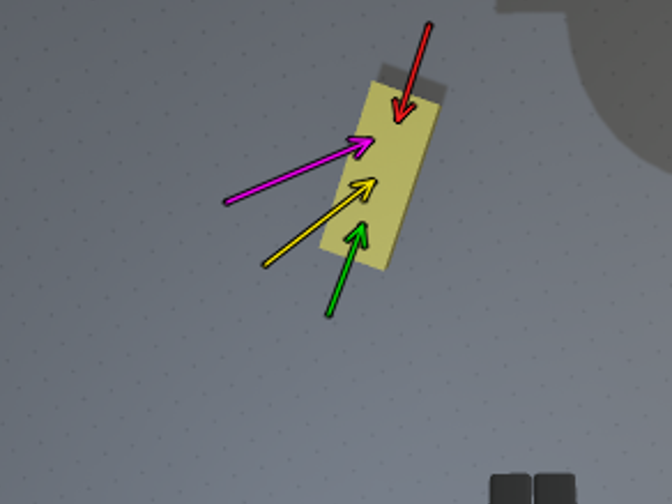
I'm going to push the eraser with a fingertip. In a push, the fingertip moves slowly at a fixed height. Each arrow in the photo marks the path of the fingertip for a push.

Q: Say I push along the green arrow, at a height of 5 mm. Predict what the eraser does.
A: It slides along with almost no turn.

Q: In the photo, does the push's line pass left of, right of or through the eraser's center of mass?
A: Through it

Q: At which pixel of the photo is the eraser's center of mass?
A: (380, 177)

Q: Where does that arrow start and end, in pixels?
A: From (328, 314) to (362, 225)
